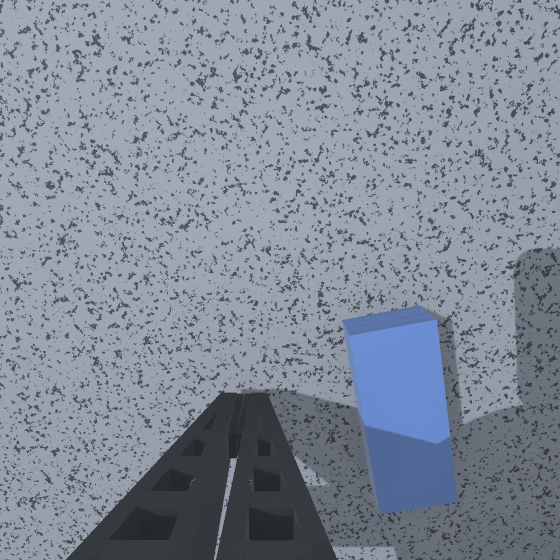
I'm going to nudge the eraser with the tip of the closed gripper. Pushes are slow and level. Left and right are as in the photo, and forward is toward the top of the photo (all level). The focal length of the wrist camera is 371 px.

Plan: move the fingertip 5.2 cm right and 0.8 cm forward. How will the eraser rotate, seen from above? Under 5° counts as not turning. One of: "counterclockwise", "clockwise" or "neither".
clockwise

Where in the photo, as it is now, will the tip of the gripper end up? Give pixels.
(451, 378)

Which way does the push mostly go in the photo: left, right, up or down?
right

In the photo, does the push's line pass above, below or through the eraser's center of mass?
Above it
